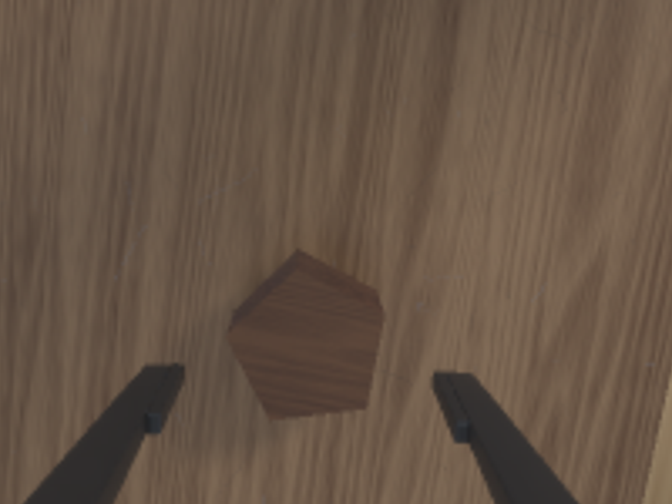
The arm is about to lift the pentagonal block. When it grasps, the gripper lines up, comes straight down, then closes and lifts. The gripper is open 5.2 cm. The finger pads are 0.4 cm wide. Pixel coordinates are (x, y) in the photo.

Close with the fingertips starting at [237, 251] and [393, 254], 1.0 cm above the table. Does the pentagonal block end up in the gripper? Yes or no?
No
